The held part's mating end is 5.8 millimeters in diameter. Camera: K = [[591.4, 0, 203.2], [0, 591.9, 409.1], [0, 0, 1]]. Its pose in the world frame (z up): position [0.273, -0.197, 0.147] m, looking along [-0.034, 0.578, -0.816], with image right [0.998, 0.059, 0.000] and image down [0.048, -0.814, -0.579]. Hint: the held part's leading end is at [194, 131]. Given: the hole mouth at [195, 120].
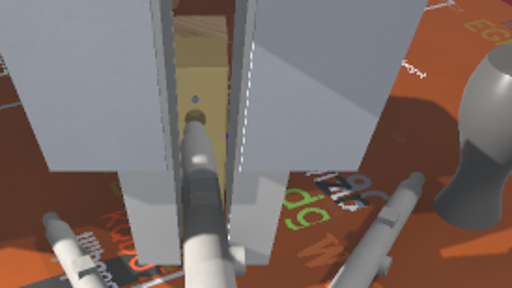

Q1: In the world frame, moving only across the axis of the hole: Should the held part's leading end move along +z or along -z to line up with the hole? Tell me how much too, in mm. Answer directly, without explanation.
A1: 8 mm -z

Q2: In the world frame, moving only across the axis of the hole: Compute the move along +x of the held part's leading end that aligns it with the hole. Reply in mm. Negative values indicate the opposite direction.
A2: 1

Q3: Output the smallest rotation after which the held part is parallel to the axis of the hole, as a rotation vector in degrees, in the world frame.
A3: [0, 0, -2]

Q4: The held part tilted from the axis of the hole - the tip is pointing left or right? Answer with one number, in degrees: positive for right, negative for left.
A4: -2

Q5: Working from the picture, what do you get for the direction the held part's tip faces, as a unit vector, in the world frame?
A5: [-0.12, 0.99, -0.01]

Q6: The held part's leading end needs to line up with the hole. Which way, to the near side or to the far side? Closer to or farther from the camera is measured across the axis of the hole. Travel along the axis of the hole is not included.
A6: far side

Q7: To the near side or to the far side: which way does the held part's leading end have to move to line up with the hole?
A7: far side

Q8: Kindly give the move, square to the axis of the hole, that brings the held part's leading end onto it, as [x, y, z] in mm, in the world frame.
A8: [0.5, 0.0, -8.1]
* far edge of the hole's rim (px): [195, 130]
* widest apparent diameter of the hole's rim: 21 px
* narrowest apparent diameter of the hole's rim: 20 px
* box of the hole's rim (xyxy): [185, 109, 205, 130]
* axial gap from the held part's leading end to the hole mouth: 20 mm
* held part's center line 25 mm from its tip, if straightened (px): [195, 188]
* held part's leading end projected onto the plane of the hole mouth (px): [193, 92]
